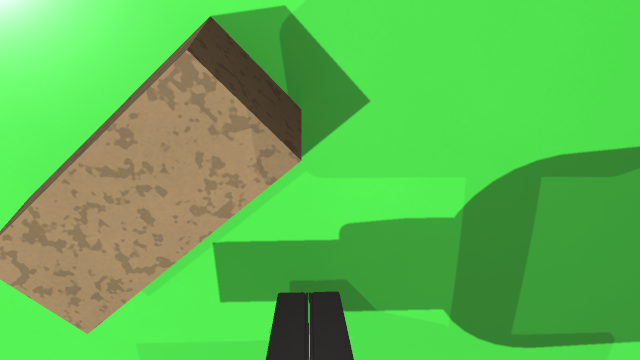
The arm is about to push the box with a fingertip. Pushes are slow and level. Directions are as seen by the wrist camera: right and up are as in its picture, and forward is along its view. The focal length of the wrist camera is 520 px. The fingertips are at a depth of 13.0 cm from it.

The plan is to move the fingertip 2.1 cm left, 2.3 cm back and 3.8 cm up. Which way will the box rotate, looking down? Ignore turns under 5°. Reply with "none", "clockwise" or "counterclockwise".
counterclockwise
